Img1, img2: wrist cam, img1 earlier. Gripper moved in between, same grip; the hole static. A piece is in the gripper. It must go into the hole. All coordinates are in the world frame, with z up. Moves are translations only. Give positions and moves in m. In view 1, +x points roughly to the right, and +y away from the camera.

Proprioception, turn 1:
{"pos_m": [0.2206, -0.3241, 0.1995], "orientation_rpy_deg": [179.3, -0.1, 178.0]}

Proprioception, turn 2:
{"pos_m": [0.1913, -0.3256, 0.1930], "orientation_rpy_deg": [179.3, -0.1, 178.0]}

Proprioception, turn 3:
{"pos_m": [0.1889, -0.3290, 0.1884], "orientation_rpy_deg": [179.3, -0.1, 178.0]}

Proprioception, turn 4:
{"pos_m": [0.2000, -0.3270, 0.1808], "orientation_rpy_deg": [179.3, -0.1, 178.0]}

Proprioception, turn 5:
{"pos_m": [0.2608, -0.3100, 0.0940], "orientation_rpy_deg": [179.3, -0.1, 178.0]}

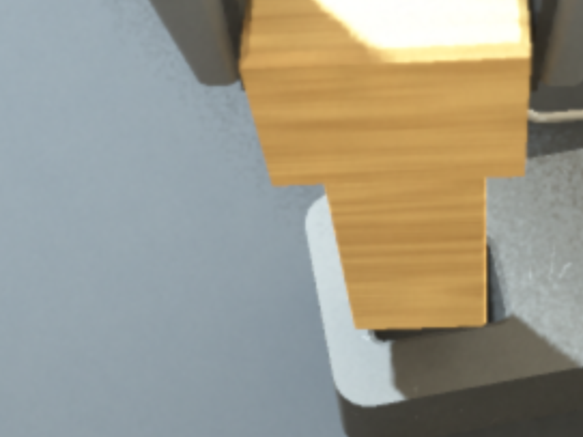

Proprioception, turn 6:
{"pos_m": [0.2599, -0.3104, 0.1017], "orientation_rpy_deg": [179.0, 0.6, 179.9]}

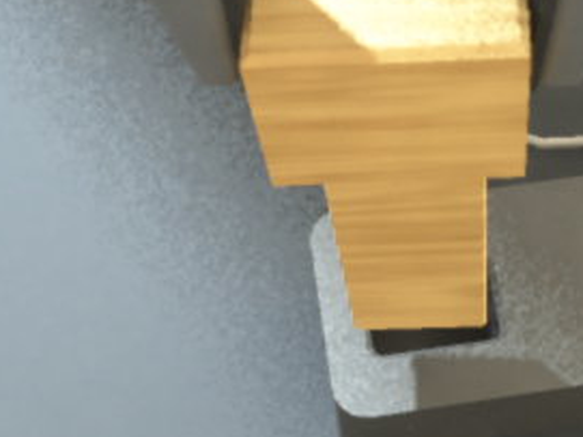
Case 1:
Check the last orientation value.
[179.0, 0.6, 179.9]
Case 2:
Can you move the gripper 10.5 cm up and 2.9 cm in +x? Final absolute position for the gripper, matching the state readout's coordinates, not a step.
[0.2889, -0.3104, 0.2067]
